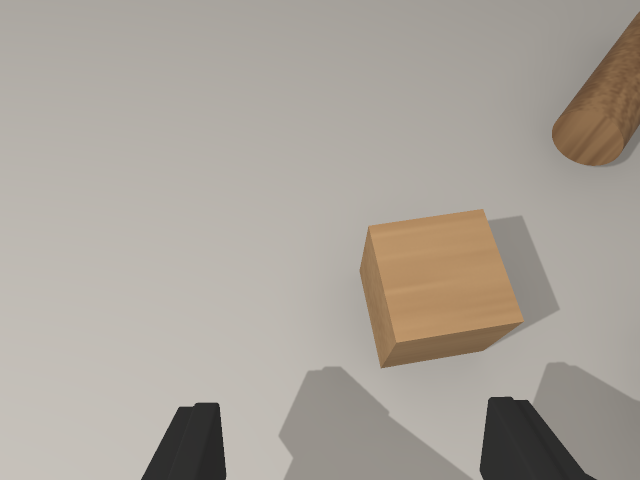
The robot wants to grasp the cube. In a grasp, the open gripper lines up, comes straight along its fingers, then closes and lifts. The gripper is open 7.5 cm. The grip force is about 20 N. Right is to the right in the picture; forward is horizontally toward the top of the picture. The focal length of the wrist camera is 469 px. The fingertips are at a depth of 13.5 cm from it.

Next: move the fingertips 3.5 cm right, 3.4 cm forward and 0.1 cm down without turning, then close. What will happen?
It slips out of the fingers as they lift.

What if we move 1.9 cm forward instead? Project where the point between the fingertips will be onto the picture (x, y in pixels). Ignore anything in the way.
(351, 369)

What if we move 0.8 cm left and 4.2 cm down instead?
(325, 444)

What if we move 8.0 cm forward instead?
(346, 198)

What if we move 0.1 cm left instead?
(350, 437)

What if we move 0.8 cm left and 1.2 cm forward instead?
(324, 393)

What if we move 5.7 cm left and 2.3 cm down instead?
(177, 441)
